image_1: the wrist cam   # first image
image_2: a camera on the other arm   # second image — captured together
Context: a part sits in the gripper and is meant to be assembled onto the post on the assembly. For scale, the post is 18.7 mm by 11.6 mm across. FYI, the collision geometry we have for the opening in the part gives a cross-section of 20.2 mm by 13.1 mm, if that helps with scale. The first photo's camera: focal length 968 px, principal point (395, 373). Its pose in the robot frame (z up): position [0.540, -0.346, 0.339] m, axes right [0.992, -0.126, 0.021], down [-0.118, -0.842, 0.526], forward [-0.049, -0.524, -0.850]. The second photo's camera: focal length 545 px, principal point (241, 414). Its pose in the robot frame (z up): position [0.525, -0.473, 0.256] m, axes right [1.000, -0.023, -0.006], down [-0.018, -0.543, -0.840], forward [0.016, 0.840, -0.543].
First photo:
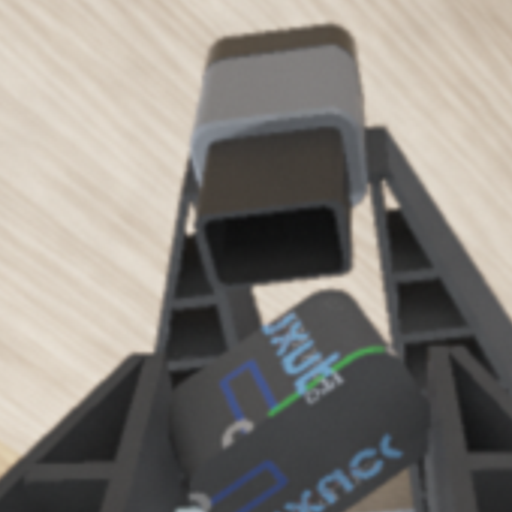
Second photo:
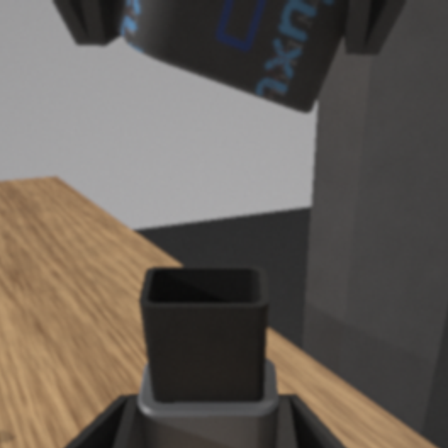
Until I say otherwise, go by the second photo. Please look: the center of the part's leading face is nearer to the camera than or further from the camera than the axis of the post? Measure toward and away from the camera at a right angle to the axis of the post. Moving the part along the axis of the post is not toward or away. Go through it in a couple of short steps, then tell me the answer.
The second photo: leading end at (213, 68), post at (205, 285)
The first photo: leading end at (281, 387), post at (275, 246)
Let g be the gap along the axis, d the offset away from the second photo's camera, and s the offset to the right in the second photo
s ≈ 2.1 mm
In the second photo it looks 24.4 mm out along the axis: 0.87 g + 0.5 d - 0.01 s = 24.4
In the first photo it looks 14.3 mm out along the axis: 0.57 g - 0.79 d - 0.24 s = 14.3
Solving: g = 27.5 mm, d = 1.1 mm
Final answer: Further
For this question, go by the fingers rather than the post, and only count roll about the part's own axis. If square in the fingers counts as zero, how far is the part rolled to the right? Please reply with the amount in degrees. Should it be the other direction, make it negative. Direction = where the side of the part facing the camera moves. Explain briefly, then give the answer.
Across its leading end, its midline runs from (116, 32) to (294, 99)
Square in the fingers, that would run from (119, 24) to (303, 110)
So it's rolled about 28° to the right
Final answer: 28
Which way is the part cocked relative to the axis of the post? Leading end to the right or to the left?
Left
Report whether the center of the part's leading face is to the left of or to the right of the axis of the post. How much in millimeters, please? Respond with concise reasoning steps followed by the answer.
Leading end at (213, 68), post at (205, 285)
Gap along the axis ≈ 27.5 mm
Pushed straight on, it lands at (218, 281)
Its miss has a component of 13.8 px to the right
Scale that way ≈ 6.69 px/mm
Offset = 13.8 / 6.69 = 2.1 mm
Final answer: Right, 2.1 mm
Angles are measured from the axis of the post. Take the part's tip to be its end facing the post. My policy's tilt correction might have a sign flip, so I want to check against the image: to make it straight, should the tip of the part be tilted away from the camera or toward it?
The tip should be tilted away from the camera.
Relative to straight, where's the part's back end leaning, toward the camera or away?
It's leaning away from the camera.
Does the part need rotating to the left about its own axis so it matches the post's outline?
Yes
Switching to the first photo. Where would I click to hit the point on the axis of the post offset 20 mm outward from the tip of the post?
(268, 351)
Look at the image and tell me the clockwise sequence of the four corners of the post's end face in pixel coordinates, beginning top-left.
(189, 216), (342, 197), (355, 274), (212, 292)
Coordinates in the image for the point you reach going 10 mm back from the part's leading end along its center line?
(313, 446)
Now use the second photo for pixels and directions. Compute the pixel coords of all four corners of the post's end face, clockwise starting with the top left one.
(146, 266), (266, 266), (269, 306), (137, 306)
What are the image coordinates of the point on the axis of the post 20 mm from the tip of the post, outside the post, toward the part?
(198, 141)
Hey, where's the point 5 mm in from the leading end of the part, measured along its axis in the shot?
(228, 18)
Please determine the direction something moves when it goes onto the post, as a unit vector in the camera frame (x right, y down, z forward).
[-0.01, 0.73, 0.69]
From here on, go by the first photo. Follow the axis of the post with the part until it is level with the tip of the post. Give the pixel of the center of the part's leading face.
(289, 236)
